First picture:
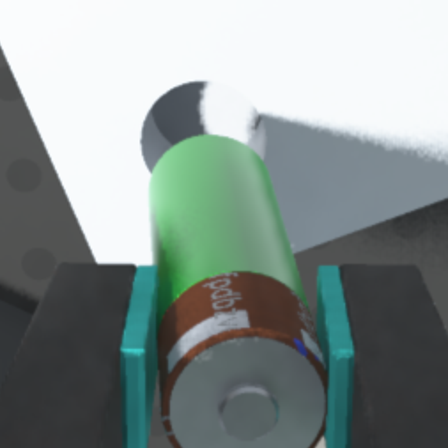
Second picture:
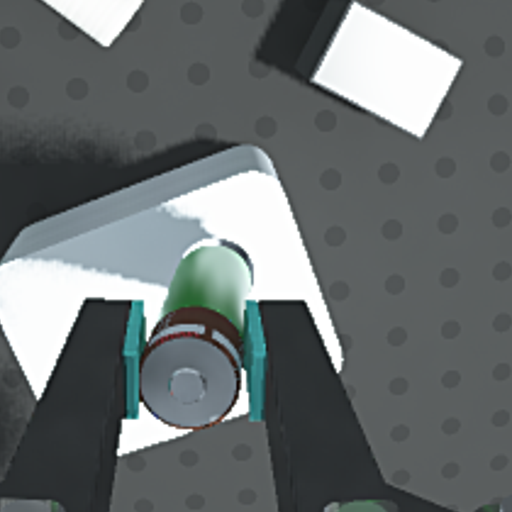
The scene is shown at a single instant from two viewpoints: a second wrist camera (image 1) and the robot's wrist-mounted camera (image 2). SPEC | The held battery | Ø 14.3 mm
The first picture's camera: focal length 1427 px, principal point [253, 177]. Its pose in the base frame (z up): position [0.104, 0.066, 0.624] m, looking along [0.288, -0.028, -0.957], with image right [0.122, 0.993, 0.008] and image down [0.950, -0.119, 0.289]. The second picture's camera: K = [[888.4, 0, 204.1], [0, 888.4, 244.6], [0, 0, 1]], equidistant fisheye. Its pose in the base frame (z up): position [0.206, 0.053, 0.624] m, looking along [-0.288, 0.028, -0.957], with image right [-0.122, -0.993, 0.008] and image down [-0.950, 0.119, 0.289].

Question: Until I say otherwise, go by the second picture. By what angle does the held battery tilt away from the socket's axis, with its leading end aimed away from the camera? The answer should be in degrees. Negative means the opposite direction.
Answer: 4
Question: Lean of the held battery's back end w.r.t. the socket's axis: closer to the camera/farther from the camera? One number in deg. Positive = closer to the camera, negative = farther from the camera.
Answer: 4
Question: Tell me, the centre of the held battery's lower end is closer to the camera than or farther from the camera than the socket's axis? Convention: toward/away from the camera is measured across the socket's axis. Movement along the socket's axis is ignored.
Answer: Closer
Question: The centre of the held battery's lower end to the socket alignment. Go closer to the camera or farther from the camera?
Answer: Farther
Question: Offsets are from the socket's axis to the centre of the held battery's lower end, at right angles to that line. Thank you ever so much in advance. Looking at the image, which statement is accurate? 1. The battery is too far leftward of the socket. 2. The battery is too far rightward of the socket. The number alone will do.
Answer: 1
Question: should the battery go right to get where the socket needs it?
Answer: yes
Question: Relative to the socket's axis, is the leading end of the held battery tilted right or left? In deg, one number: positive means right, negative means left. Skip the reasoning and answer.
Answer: 5
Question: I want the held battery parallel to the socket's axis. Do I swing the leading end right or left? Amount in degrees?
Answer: 5 degrees left
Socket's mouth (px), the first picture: [203, 141]
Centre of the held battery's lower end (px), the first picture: [209, 192]
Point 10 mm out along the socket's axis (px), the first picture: [201, 164]
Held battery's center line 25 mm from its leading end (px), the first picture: [225, 282]
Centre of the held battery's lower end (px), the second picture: [212, 281]
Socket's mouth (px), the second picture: [216, 275]
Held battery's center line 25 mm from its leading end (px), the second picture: [202, 323]
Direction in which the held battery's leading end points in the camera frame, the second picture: [0.07, -0.23, 0.97]
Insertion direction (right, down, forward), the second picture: [-0.01, -0.29, 0.96]
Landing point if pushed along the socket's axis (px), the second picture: [211, 261]
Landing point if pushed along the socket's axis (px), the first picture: [211, 163]
